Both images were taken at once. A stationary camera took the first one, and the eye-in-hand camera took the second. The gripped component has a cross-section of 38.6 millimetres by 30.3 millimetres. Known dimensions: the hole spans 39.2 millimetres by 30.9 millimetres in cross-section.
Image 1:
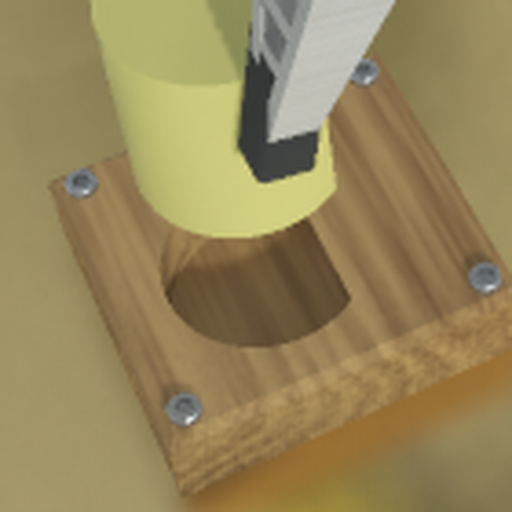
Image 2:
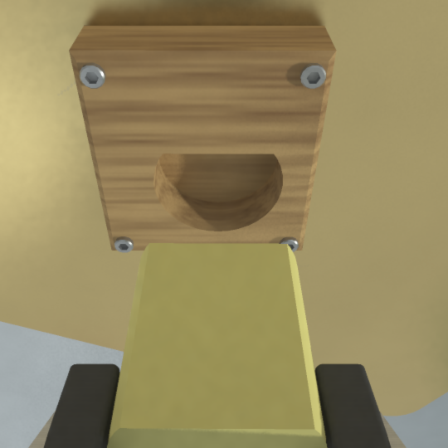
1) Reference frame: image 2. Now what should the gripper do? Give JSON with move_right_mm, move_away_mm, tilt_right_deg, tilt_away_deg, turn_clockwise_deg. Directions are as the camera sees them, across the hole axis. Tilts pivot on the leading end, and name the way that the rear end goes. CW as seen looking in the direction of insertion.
{"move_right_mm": 0.0, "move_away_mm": 0.0, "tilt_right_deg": 0, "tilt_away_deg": 0, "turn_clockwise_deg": 0}
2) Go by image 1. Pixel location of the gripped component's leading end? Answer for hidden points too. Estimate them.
[242, 146]
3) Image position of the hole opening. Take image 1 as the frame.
[263, 258]
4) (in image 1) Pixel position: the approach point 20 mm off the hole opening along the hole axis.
[252, 198]
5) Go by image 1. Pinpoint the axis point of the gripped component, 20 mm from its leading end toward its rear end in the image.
[228, 76]
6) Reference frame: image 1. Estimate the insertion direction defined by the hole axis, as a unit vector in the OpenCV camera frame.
[-0.01, 0.63, 0.78]
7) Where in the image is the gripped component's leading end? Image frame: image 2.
[218, 275]
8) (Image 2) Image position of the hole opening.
[218, 184]
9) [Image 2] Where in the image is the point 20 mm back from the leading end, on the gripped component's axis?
[217, 347]
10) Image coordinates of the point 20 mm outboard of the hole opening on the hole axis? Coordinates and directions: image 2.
[218, 230]
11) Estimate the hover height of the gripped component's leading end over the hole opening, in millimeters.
36
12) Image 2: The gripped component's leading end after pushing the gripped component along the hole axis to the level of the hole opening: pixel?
[218, 184]
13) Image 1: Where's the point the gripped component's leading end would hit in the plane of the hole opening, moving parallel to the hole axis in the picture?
[263, 258]
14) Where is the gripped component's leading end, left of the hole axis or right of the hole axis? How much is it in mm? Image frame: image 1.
0 mm
